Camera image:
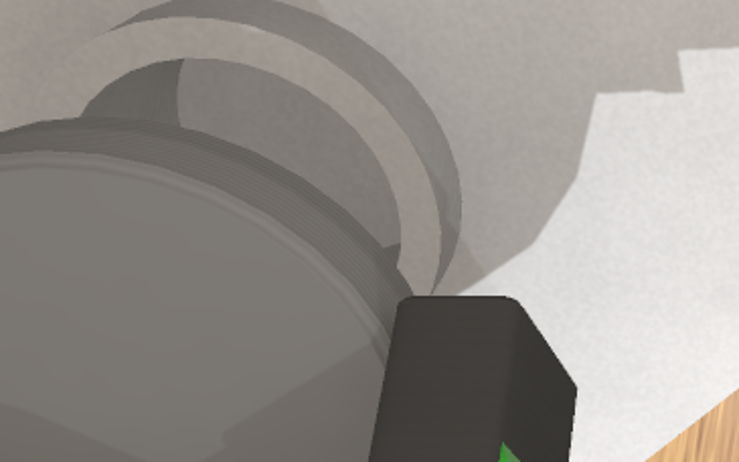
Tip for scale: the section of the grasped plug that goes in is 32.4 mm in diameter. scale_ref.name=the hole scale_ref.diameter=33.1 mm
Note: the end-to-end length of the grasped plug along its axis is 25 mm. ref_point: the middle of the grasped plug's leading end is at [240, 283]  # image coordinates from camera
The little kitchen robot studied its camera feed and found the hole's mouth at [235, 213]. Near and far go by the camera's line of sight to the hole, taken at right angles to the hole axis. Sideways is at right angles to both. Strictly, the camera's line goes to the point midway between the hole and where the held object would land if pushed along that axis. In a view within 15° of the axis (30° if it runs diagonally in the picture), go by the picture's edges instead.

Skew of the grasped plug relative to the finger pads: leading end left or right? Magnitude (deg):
Left, 5 deg

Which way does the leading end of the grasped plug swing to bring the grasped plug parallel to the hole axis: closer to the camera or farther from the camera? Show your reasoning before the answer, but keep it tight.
If it were straight, the grasped plug would be seen about 37° from end-on
It's seen about 34° from end-on
Its rear end leans 37 - 34 = 3° closer to the camera, so its leading end points farther from the camera
Answer: Closer

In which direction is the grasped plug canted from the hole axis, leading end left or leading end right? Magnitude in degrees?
Left, 1 deg

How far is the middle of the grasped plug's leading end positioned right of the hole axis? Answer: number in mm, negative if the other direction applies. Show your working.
Leading end at [240, 283], hole at [235, 213]
Gap along the axis ≈ 11.1 mm
Pushed straight in, it lands at [285, 233]
Its miss has a component of 50.3 px right
Scale that way ≈ 10.46 px/mm
Offset = 50.3 / 10.46 = 4.8 mm
Answer: 4.8

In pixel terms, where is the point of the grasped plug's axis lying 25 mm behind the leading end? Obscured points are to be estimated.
[118, 423]

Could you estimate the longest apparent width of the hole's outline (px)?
353 px

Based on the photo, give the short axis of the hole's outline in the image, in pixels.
271 px

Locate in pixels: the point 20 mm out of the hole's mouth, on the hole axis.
[139, 306]

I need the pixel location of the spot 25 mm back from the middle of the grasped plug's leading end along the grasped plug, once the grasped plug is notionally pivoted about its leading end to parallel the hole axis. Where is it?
[106, 429]
